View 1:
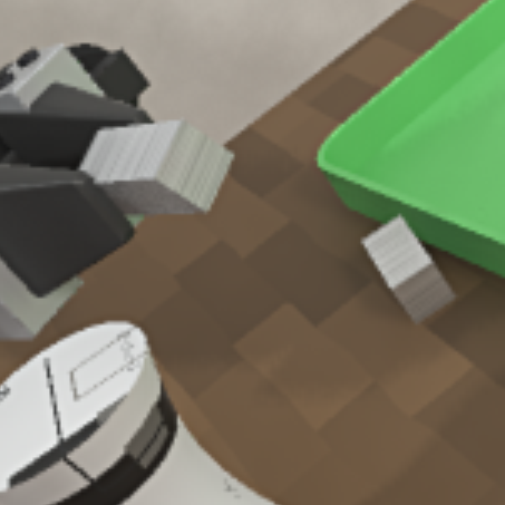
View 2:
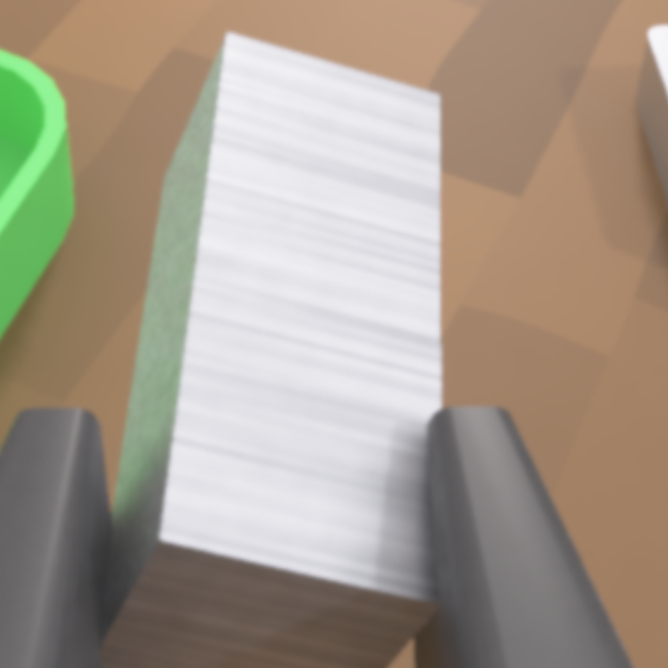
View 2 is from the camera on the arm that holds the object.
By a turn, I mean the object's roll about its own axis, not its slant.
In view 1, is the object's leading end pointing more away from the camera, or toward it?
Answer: Toward
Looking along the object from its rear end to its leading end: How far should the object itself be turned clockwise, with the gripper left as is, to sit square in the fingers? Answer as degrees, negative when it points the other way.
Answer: -18
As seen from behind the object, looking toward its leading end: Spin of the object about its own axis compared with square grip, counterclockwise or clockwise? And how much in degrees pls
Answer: 18° clockwise
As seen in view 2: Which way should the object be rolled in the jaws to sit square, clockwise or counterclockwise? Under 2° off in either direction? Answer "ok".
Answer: Counterclockwise
